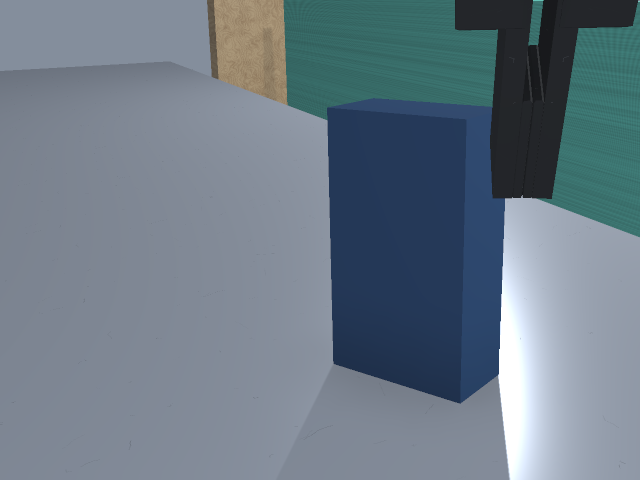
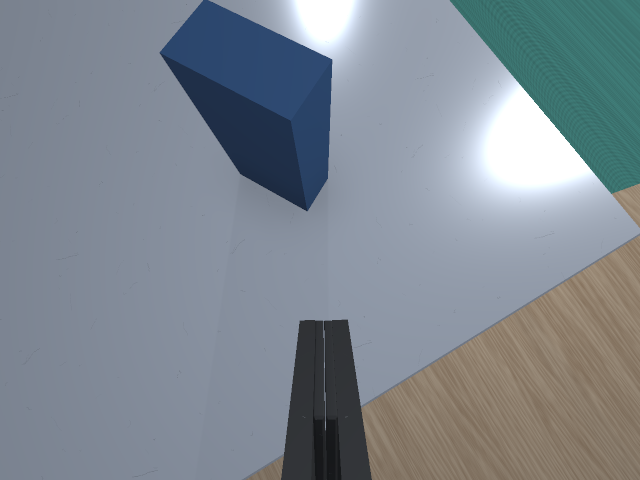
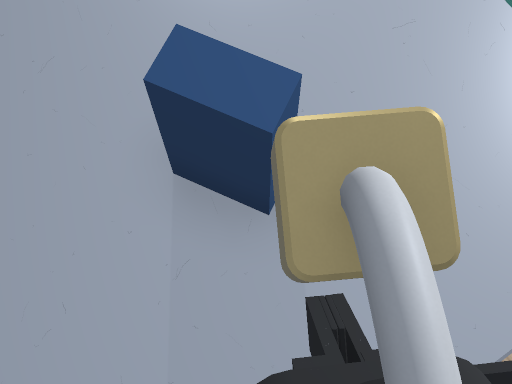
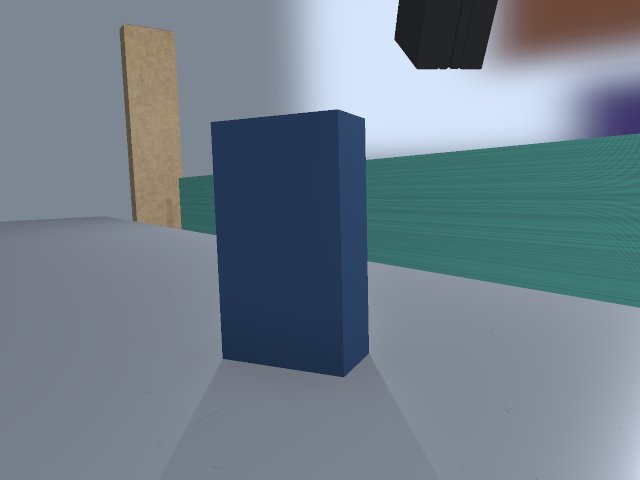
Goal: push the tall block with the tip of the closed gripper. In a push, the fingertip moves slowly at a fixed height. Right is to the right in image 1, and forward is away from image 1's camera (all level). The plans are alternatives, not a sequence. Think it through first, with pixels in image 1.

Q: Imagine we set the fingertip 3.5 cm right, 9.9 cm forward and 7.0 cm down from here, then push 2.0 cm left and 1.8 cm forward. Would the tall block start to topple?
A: Center of mass: (415, 244)
Path: (545, 285) to (487, 272)
The push is 4.5 cm up, and the edge of the base is 3.5 cm past the center of mass.
Tipping takes table friction over about 0.8, and most tables have less.
Answer: No.

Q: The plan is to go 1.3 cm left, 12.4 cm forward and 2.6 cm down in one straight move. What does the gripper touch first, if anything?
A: Path of the gripper's tip: (519, 169) to (419, 169)
Height above the table: 11.5 cm to 8.9 cm
After 8.1 cm, a finger hits the tall block at (465, 147).
Answer: The tall block
